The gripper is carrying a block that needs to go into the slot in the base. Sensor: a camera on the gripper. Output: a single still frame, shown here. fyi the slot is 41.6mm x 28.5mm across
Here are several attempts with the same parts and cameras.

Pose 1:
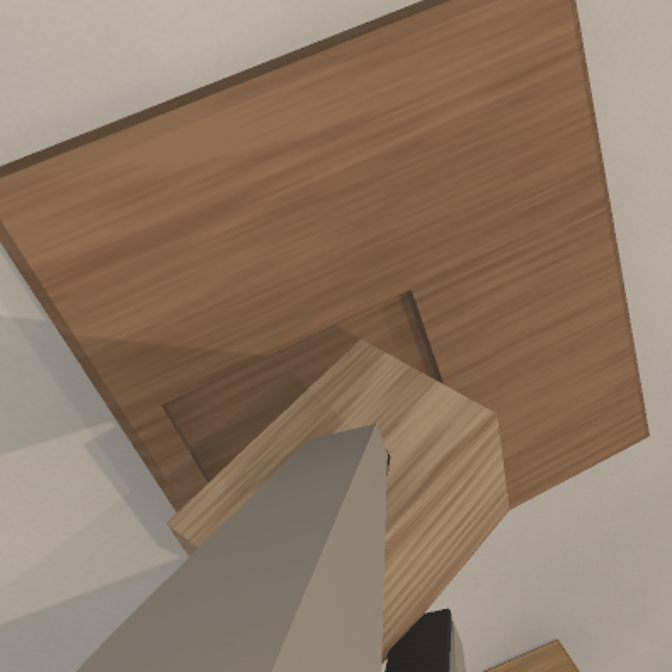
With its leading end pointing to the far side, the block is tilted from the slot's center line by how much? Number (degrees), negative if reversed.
-13.7
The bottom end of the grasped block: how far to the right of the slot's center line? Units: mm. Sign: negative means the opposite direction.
-8.2
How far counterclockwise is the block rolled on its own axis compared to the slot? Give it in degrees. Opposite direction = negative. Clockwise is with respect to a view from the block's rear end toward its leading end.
0.0
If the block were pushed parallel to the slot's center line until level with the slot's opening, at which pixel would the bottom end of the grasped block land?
(273, 433)

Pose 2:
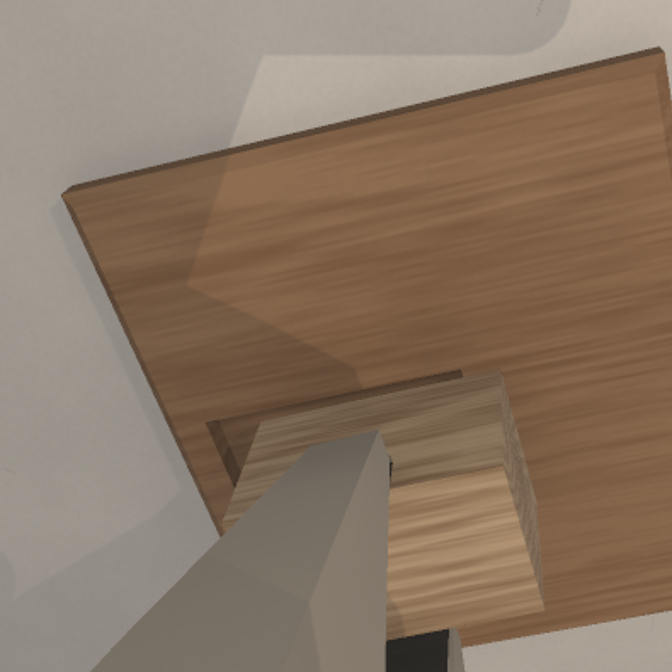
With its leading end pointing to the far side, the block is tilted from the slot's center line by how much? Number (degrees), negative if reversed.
0.0
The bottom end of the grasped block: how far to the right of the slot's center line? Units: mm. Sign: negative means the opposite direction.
6.8
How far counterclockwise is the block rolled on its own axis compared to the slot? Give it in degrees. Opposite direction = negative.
0.6
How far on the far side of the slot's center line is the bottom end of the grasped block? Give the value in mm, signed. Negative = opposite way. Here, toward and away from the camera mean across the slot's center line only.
-3.1
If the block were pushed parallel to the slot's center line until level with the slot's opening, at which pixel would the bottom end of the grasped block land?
(402, 460)

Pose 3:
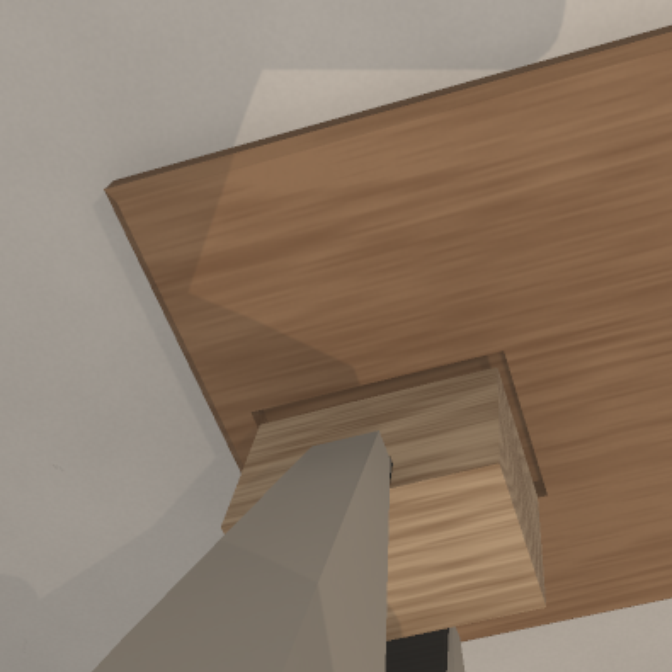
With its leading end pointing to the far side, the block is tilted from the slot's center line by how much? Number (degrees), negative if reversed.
0.0
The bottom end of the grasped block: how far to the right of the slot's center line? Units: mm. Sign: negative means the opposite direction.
0.0
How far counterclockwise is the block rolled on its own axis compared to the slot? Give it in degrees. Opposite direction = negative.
0.0
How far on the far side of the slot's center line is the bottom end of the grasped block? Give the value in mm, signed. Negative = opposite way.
0.0
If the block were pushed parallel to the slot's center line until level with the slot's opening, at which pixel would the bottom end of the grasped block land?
(403, 455)

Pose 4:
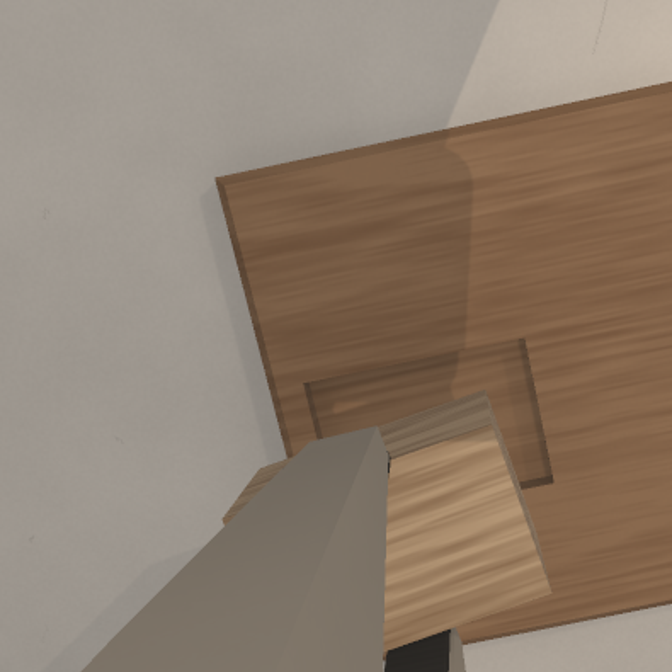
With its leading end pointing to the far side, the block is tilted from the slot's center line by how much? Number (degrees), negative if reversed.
2.4
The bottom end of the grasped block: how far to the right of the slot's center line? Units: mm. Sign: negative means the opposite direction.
-2.7
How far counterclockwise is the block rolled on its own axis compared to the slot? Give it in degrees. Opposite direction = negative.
7.5
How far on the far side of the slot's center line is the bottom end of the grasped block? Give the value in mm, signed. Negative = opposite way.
5.6
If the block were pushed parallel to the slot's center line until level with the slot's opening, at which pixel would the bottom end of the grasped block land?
(409, 459)
